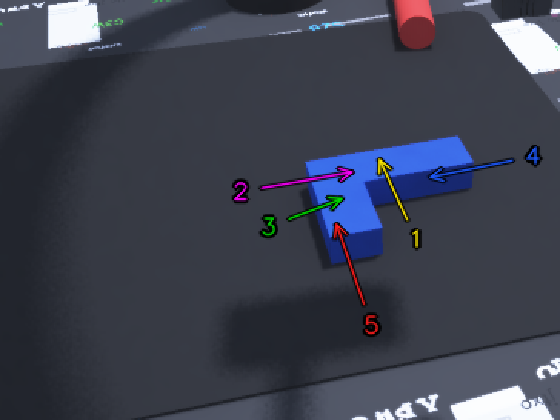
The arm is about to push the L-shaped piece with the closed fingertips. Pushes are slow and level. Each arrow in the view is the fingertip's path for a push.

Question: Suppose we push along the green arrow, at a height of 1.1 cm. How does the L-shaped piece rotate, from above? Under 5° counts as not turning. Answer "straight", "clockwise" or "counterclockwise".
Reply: straight

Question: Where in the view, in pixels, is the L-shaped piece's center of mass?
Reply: [377, 188]

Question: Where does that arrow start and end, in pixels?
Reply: From [288, 219] to [341, 198]
